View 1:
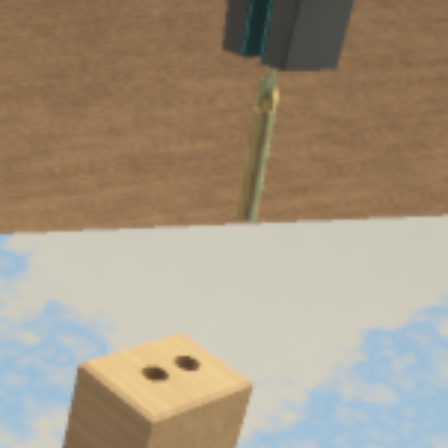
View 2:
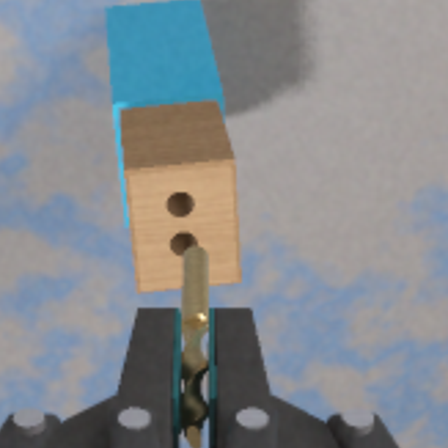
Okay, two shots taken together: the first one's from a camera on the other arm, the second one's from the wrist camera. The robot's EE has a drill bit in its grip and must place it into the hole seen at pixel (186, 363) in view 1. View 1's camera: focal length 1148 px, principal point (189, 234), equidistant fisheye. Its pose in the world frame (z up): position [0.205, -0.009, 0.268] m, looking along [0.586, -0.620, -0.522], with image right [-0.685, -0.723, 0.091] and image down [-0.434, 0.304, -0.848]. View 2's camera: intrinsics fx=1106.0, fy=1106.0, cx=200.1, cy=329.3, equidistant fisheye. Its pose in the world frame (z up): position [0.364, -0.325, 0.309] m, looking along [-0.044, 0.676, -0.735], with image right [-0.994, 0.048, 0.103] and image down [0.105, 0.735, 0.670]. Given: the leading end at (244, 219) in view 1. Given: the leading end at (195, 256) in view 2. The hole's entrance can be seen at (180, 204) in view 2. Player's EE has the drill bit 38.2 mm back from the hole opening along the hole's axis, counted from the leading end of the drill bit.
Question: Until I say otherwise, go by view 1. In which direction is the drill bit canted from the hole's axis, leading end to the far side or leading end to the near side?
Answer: Near side
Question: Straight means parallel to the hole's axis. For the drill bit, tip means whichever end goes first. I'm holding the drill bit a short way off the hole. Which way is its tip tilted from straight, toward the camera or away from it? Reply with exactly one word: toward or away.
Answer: toward
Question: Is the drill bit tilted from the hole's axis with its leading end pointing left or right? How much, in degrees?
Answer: 4° right
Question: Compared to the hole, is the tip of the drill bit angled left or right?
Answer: Right.
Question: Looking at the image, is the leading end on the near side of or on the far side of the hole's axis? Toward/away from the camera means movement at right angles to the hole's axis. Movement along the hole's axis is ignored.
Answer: Far side
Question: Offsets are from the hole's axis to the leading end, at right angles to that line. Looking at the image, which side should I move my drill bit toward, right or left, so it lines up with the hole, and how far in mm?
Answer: Left, 5 mm
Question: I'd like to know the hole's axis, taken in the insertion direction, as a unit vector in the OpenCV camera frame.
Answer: [-0.21, 0.89, 0.41]
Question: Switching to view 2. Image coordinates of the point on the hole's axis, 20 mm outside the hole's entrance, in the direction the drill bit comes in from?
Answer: (187, 244)
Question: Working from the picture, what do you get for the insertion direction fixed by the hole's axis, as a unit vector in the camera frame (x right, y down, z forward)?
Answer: [-0.09, -0.54, 0.84]
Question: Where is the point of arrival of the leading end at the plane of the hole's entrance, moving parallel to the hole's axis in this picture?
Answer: (181, 177)
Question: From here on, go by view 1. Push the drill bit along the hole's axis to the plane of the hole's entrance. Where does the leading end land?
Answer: (209, 357)
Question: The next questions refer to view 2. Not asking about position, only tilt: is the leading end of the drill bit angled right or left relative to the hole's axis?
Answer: Right
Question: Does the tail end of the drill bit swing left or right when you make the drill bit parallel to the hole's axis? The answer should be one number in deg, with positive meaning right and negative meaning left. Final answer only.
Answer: 5
